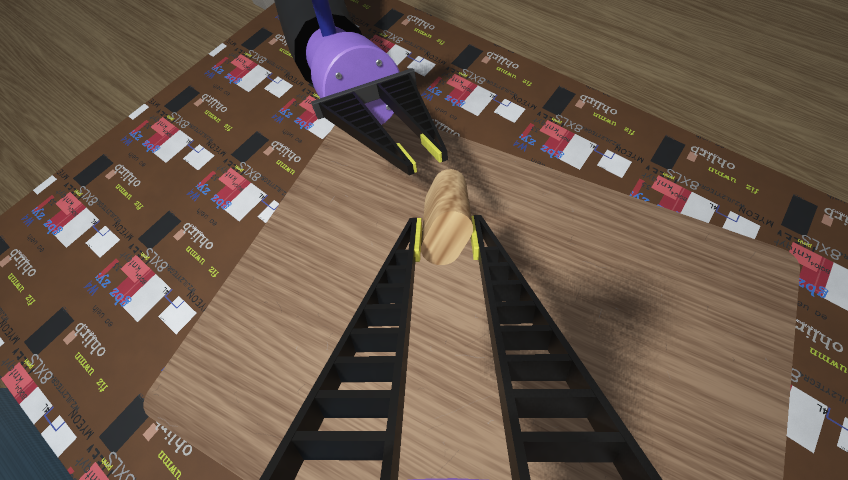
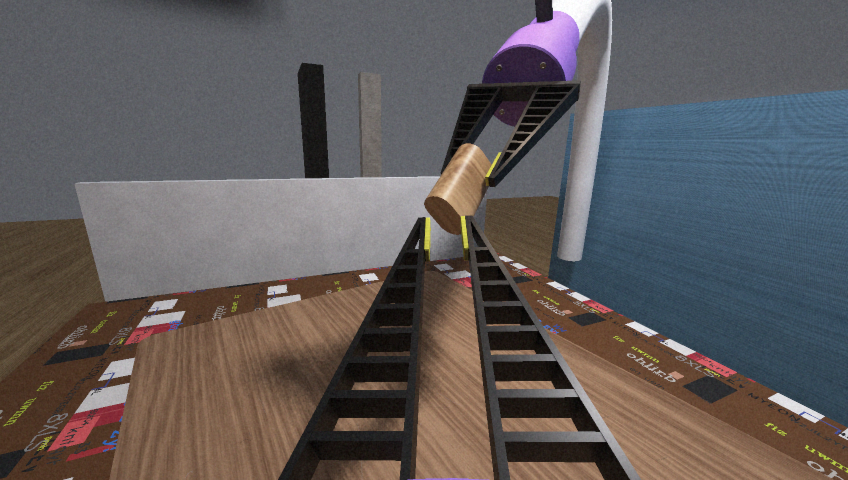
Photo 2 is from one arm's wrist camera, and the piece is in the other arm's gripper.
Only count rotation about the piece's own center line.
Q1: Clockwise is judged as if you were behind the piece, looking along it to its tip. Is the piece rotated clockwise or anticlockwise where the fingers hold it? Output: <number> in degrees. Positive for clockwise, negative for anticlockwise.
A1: 28

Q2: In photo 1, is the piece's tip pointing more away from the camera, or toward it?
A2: away

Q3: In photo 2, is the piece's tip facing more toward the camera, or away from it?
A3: toward
